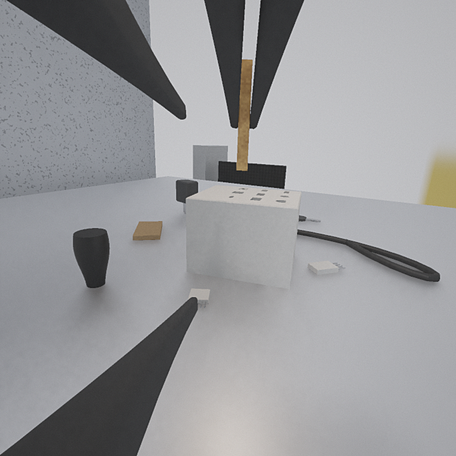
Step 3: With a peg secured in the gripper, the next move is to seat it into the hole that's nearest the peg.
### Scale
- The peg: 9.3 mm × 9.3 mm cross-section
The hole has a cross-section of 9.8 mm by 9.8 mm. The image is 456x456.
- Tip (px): [241, 169]
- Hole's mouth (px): [237, 192]
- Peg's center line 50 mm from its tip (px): [244, 107]
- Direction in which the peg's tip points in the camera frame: [-0.03, 0.96, 0.28]
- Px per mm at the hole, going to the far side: 0.2
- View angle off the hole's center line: 80.0°
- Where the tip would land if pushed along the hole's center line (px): [240, 192]
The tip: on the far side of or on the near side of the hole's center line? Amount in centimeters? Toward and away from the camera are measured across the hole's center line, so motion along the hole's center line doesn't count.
Unclear from this view: probably between 1.4 cm to the near side and 0.7 cm to the far side. A closer look or another angle would help.
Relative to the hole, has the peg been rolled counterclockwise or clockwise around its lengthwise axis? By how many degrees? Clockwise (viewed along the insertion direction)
Hard to tell from this view: somewhere between 10.0° counterclockwise and 54.0° counterclockwise. A closer look or another angle would help.
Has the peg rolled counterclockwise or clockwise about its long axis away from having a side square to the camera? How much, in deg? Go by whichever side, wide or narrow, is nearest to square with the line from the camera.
Unclear from this view: probably between 2.0° clockwise and 41.0° counterclockwise. A closer look or another angle would help.
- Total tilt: 0.3°
